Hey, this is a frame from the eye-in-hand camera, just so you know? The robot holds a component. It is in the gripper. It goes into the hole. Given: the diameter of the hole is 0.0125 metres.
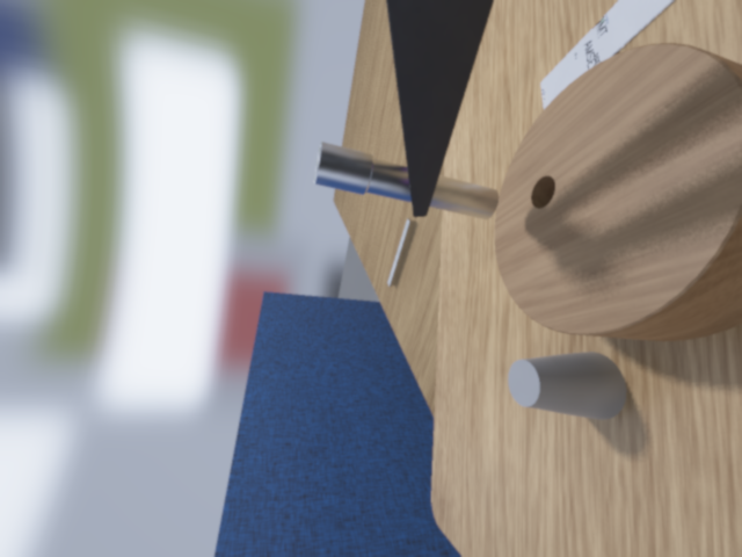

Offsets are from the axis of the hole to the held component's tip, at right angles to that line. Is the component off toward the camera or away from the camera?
away from the camera
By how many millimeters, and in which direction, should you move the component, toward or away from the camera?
6.4 mm toward the camera
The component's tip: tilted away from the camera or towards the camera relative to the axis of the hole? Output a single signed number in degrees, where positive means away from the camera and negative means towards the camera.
-3
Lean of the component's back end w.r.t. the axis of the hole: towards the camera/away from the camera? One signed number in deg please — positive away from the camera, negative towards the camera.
3
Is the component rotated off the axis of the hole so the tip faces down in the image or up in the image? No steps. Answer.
down
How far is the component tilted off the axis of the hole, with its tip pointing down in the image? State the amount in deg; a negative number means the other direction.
3
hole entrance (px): (542, 192)
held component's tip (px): (489, 204)
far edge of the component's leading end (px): (482, 202)
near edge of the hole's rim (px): (554, 194)
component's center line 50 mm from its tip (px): (368, 175)
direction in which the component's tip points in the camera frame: [0.96, 0.16, 0.23]
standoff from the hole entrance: 17.1 mm
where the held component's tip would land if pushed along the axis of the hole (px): (525, 211)
